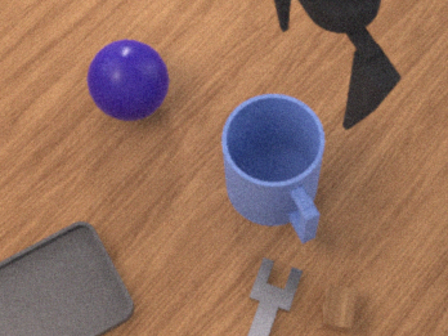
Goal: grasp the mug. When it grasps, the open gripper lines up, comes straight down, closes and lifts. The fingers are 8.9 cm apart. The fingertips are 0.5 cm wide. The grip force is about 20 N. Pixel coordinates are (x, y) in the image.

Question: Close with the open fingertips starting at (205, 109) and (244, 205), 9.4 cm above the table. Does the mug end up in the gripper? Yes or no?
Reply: No
